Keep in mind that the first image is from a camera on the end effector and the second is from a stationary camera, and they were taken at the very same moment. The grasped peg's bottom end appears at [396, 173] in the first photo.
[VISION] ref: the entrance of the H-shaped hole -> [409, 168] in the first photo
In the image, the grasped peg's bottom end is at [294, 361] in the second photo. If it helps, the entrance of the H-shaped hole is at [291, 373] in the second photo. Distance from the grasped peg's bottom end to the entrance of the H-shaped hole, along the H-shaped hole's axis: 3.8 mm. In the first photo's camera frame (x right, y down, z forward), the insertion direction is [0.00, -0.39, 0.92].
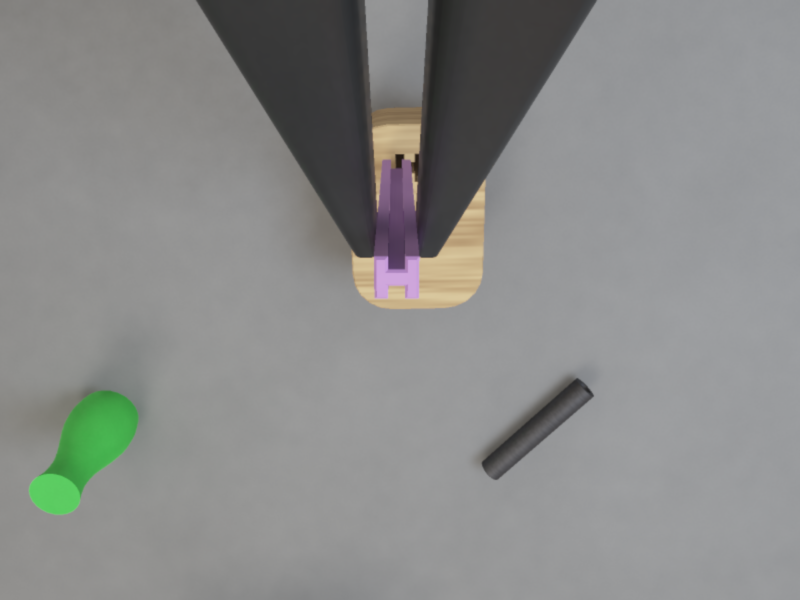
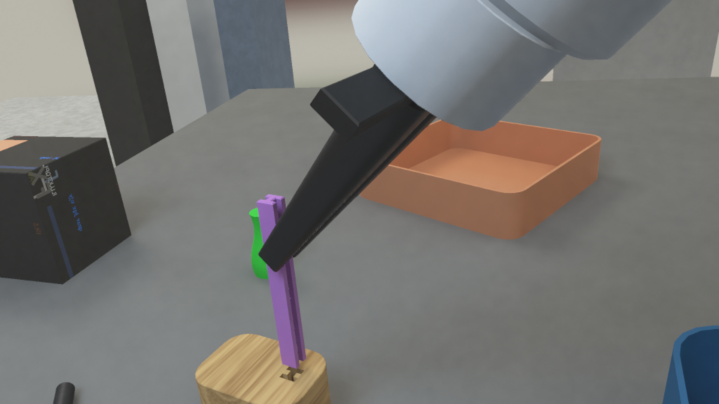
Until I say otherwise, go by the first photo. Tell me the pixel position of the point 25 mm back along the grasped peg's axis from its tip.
[396, 195]
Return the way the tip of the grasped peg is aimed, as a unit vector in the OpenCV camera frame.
[0.00, -0.39, 0.92]
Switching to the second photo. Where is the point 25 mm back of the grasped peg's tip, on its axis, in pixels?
[288, 318]
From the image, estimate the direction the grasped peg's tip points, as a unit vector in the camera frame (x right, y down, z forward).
[0.07, 0.91, 0.41]
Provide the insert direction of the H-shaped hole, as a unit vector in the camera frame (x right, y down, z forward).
[0.07, 0.91, 0.41]
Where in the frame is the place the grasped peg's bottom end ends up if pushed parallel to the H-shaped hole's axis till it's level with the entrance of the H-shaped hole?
[295, 368]
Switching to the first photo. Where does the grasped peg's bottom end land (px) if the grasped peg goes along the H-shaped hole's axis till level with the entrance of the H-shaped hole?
[396, 170]
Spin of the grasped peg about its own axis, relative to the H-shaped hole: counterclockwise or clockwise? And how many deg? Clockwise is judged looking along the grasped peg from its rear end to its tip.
clockwise, 1°
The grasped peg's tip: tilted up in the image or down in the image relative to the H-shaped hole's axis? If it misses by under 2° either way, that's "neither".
neither
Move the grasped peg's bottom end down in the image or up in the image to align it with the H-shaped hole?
up
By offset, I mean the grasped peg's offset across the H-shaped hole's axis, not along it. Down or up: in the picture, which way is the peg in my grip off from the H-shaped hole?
down
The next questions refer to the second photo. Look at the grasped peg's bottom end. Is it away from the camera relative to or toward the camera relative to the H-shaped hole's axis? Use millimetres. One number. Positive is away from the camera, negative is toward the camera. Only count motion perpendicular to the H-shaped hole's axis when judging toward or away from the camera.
3.5
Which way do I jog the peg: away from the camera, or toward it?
toward
